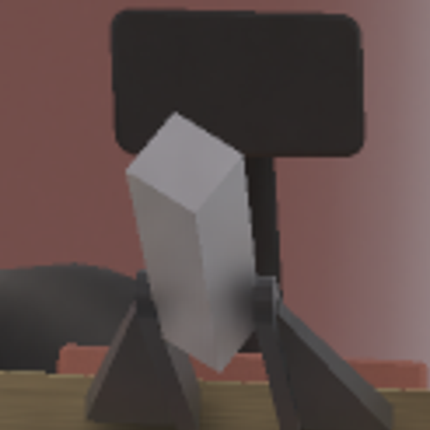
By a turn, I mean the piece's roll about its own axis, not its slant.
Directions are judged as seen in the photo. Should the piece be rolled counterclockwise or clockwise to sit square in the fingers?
Counterclockwise
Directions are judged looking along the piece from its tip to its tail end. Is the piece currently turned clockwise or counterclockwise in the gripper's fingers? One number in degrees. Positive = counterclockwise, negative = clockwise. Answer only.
-32
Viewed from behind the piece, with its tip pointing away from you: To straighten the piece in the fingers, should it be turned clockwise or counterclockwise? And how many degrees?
Clockwise, 32°
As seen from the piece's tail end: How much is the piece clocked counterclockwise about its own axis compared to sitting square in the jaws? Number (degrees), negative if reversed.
32
